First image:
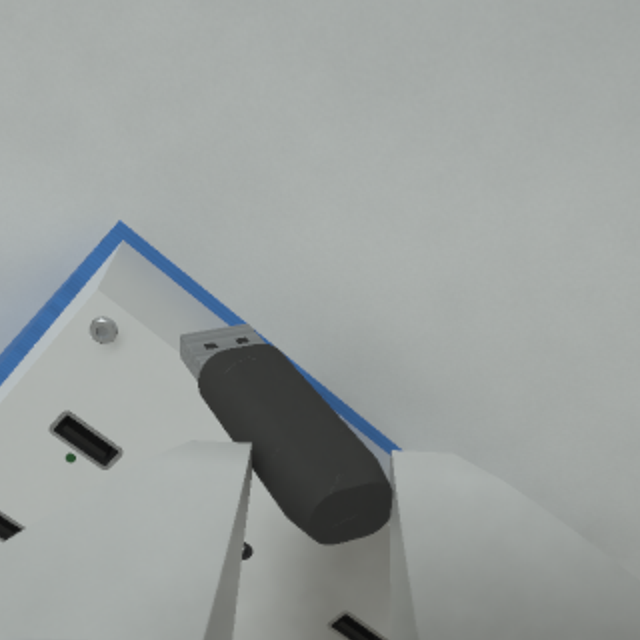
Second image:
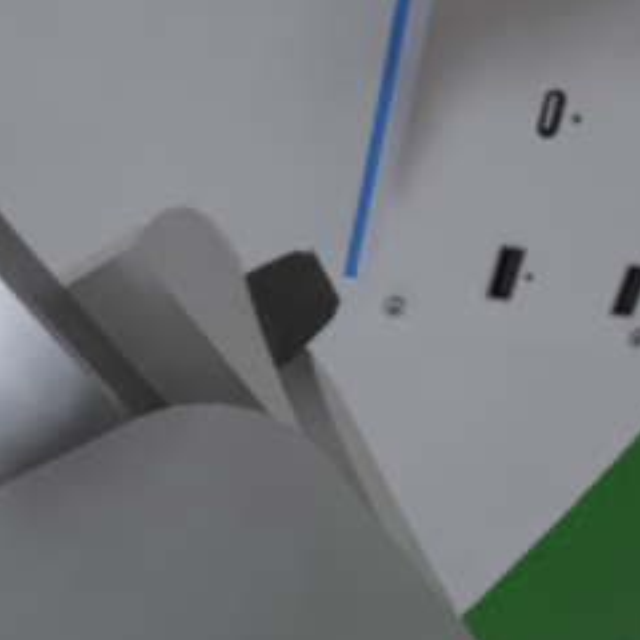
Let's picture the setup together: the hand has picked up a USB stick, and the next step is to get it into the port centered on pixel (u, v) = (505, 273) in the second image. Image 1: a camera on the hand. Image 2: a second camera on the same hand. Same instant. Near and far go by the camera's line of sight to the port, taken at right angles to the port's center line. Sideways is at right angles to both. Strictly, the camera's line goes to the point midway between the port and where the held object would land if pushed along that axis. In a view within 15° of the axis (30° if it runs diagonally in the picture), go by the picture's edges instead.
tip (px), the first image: (214, 340)
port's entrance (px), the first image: (86, 440)
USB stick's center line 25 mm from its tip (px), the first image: (273, 414)
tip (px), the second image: (318, 280)
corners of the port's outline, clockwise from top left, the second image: (502, 246), (524, 249), (508, 299), (487, 296)
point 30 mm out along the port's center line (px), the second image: (537, 358)
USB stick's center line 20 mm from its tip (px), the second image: (294, 297)
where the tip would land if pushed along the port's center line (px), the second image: (316, 243)
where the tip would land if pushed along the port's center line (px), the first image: (224, 303)
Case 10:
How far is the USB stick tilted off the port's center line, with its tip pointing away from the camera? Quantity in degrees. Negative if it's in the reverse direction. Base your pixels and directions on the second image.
26
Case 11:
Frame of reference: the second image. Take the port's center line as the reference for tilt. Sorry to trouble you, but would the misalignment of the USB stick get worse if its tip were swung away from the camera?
Yes
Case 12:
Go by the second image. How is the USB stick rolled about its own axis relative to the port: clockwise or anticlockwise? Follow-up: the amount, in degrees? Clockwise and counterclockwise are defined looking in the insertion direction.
40 degrees anticlockwise
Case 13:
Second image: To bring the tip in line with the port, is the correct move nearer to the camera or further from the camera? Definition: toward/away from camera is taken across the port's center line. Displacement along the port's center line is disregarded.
further
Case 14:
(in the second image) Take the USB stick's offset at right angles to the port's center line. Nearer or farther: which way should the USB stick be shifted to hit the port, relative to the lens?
Farther
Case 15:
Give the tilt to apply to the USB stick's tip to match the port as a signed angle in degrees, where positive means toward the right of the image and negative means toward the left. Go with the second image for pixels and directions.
-7°
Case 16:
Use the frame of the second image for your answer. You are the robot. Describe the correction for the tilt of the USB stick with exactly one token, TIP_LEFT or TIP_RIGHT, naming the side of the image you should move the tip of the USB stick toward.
TIP_LEFT
